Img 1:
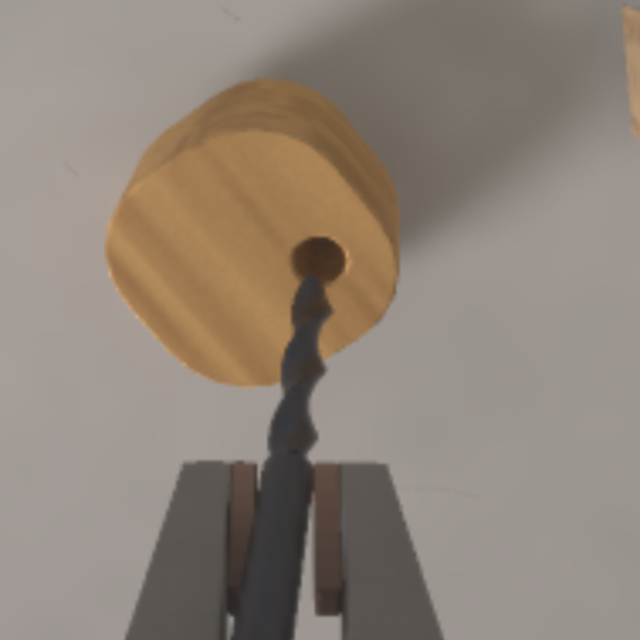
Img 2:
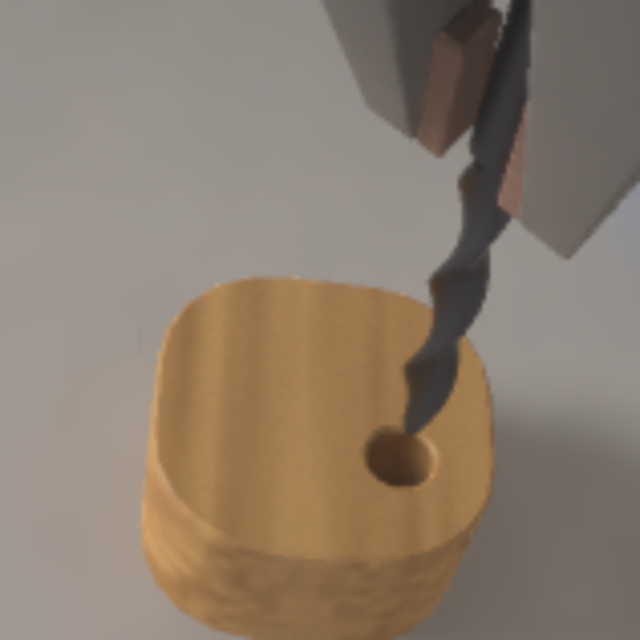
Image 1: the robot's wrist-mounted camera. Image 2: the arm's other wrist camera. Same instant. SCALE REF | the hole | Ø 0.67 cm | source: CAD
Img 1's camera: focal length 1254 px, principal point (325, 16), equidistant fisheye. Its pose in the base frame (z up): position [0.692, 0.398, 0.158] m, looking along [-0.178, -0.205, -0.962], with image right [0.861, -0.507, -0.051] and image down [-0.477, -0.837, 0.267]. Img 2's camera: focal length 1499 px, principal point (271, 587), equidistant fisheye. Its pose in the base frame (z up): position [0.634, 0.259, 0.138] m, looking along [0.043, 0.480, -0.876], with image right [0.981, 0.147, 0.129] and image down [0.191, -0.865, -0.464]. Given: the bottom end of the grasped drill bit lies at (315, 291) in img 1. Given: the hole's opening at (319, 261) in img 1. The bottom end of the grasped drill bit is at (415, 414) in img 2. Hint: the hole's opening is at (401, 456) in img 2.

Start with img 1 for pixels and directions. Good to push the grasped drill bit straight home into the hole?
Yes. It's lined up and straight, so guide it straight in.
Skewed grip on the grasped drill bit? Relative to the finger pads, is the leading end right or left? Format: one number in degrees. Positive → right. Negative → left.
5
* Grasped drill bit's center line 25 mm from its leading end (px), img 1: (297, 410)
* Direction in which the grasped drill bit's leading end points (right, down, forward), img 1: [0.07, -0.29, 0.95]
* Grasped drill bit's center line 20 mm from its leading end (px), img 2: (460, 279)
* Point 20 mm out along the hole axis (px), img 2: (447, 331)
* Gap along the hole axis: 8 mm
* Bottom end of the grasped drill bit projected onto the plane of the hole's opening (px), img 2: (399, 457)
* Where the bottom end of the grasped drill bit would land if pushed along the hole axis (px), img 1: (319, 263)
